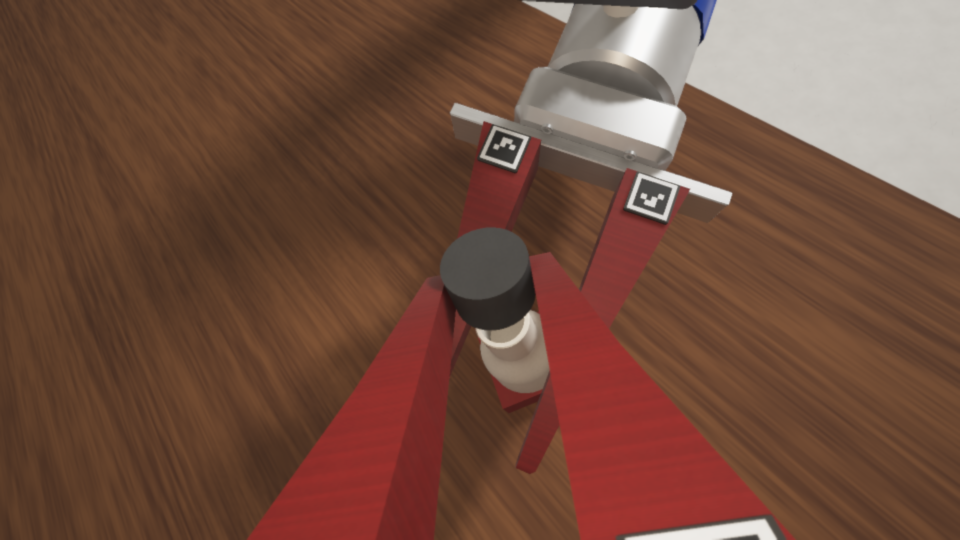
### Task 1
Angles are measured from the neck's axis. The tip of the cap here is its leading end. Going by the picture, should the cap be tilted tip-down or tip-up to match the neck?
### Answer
tip-up

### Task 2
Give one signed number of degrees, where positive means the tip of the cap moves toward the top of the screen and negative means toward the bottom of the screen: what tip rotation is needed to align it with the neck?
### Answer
11

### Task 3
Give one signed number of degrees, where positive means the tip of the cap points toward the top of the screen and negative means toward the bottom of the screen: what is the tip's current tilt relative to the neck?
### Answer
-11

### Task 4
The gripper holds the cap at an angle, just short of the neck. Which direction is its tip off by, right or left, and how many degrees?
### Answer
Left, 2 degrees

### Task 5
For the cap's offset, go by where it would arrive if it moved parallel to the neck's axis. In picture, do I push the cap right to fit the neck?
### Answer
No

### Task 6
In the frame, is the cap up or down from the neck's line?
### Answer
It's down from the line in the frame.

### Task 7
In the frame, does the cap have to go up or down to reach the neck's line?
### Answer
It has to go up in the frame.

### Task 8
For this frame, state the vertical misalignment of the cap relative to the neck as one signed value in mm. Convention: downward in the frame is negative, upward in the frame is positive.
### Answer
-2 mm
